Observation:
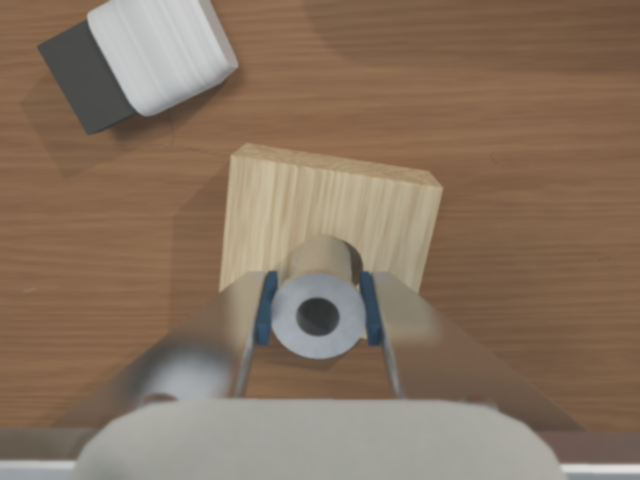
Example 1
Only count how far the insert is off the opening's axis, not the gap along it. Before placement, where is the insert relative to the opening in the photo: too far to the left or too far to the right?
It's too far to the left.
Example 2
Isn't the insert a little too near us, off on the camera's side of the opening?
Yes
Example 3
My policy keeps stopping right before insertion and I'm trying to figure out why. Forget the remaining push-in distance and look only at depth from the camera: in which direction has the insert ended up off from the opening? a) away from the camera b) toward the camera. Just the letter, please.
b
